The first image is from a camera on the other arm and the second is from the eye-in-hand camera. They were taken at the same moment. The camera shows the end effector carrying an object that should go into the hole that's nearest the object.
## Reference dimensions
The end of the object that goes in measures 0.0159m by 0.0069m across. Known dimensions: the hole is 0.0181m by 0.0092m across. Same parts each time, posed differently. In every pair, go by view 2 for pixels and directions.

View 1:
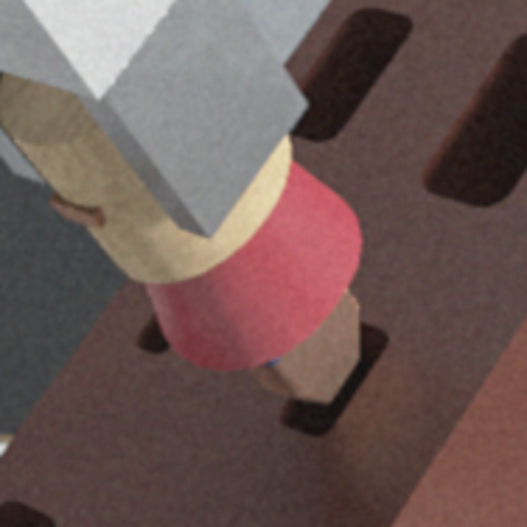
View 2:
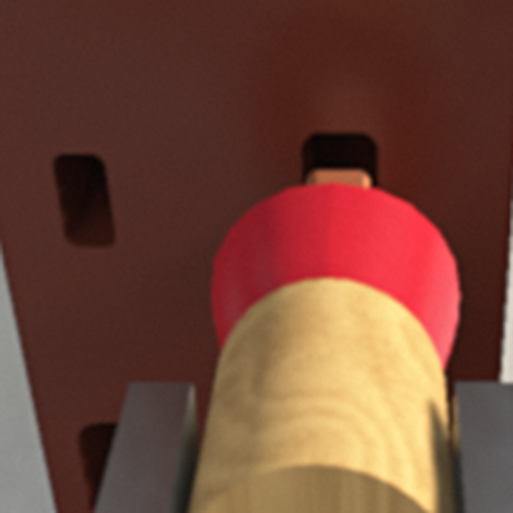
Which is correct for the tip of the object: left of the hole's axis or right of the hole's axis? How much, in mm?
0 mm
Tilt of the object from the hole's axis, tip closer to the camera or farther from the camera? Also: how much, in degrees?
0°
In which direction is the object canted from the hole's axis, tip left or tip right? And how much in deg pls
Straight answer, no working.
0°
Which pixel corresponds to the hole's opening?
(340, 202)

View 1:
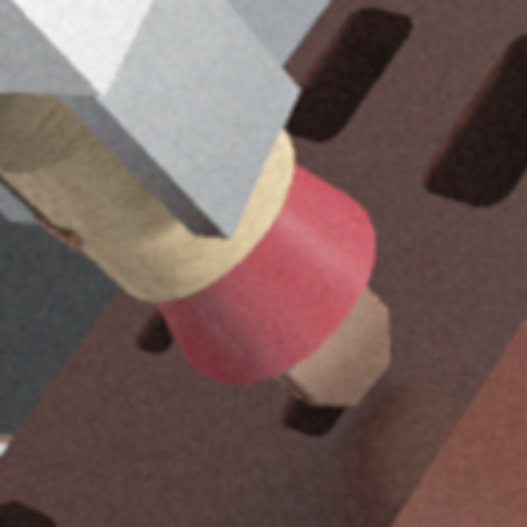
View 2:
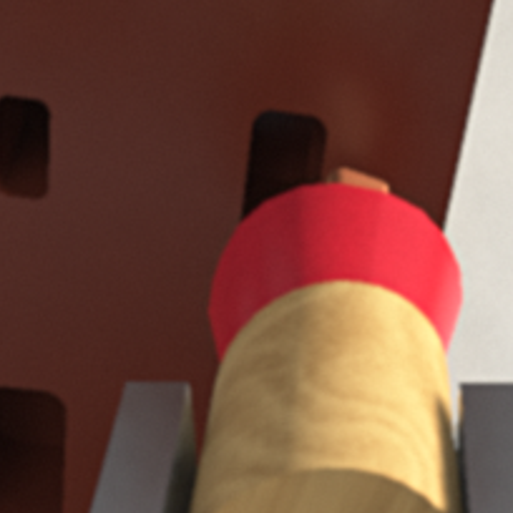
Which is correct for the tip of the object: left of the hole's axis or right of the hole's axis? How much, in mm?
Right, 7 mm
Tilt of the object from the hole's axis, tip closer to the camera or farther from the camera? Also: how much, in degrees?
Closer, 4°
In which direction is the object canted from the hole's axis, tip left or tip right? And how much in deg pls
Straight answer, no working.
Right, 4°
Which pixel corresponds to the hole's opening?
(282, 183)

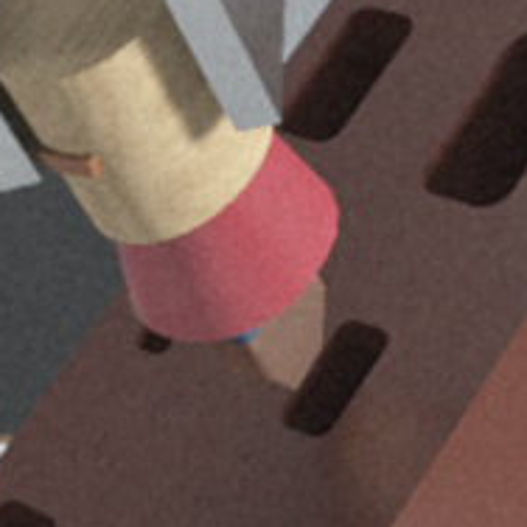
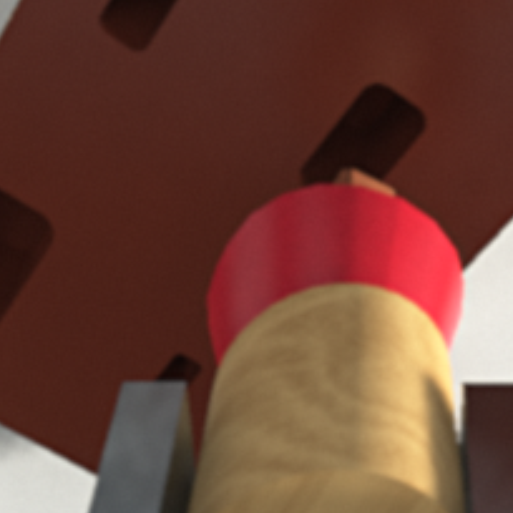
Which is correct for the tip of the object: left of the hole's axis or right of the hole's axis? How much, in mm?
Left, 1 mm
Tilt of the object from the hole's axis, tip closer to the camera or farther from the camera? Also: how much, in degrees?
Farther, 4°
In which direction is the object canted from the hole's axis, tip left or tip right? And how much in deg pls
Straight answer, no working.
Left, 3°
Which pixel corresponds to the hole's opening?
(360, 150)
